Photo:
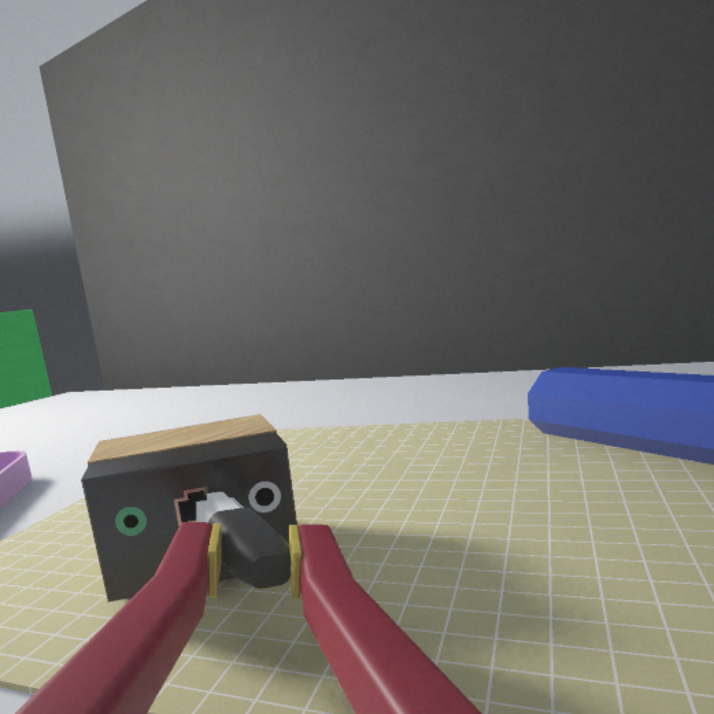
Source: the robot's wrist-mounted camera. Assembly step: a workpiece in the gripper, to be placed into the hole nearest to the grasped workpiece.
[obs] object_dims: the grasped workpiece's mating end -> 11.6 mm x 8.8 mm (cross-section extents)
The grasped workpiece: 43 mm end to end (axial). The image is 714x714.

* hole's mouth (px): (198, 509)
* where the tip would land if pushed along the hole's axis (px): (213, 505)
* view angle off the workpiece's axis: 28 degrees
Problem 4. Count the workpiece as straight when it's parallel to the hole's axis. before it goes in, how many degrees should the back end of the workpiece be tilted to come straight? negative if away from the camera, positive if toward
+6°
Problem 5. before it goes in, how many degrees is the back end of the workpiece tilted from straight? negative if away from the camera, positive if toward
-6°
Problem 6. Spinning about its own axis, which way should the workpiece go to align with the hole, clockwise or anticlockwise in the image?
It should go anticlockwise.
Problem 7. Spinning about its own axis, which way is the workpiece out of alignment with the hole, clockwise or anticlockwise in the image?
It's out clockwise.
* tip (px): (214, 509)
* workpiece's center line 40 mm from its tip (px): (267, 566)
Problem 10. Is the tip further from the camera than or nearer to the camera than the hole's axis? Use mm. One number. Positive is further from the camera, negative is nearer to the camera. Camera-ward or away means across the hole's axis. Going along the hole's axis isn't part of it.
-0.2
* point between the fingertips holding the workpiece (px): (254, 544)
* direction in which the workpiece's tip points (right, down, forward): [-0.37, -0.26, 0.89]
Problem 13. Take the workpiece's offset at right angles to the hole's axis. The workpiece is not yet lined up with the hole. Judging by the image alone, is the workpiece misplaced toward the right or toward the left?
Toward the right
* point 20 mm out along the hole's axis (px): (202, 531)
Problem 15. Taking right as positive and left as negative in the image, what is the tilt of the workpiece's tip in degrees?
-13°
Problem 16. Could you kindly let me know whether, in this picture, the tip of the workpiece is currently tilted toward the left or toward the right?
The tip is tilted toward the left.
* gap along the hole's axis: 4.1 mm
